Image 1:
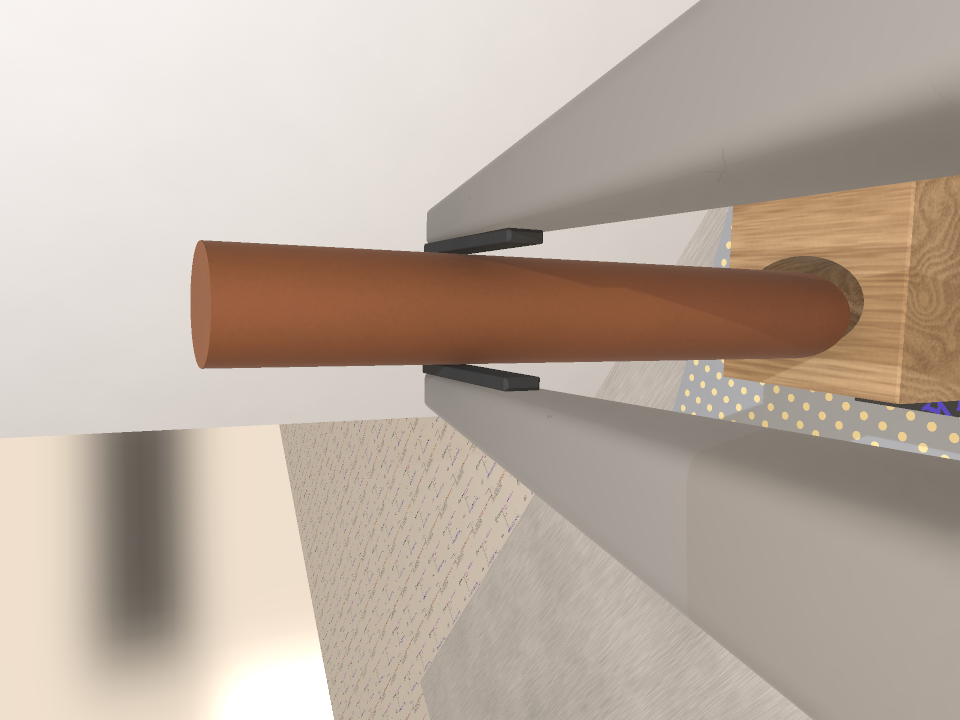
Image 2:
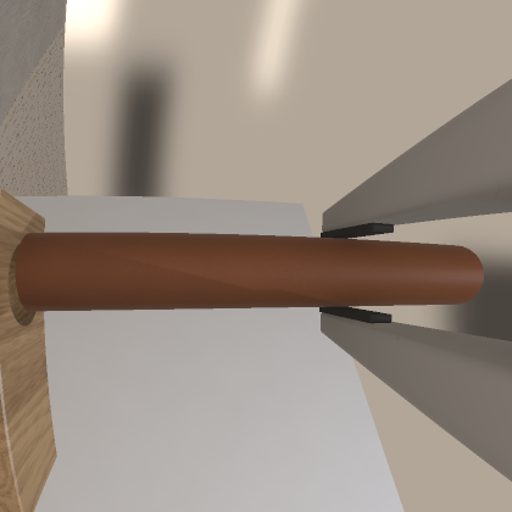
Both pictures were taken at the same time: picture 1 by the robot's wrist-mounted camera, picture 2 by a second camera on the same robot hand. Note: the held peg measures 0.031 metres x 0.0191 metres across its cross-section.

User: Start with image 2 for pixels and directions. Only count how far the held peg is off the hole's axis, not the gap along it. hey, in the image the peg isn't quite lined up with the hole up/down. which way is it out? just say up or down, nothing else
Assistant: up
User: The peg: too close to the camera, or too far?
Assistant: Too far
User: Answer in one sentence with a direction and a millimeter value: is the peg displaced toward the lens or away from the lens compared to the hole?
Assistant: It is displaced 1.4 mm away from the lens.
